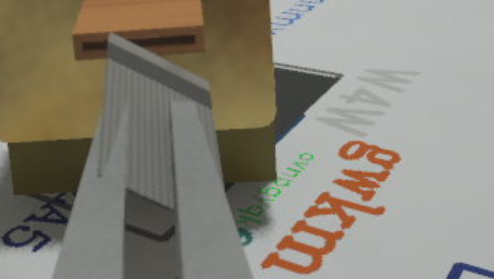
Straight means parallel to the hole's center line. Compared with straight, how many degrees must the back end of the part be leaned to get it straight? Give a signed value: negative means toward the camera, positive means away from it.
-7°
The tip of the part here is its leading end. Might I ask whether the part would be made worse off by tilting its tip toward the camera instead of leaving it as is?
Yes
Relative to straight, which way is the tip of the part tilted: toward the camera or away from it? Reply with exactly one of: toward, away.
toward
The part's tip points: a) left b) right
a
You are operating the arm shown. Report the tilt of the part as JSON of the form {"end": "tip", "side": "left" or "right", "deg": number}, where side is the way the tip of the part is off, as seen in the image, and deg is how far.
{"end": "tip", "side": "left", "deg": 3}
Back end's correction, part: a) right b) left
b
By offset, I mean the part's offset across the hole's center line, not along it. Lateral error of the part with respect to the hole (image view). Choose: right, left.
Right
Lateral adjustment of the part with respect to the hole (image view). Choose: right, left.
Left
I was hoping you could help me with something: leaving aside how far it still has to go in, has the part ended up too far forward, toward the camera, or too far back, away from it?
forward
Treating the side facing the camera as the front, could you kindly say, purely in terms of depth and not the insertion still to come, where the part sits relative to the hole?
In front of it
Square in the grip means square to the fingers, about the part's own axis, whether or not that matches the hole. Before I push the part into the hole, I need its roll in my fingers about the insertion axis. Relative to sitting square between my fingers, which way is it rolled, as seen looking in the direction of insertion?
Clockwise
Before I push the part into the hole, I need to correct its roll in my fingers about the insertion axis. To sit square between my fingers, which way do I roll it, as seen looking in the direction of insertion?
Counterclockwise
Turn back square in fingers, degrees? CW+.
-29°
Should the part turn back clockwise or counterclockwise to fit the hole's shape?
counterclockwise
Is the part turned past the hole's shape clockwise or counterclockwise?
clockwise
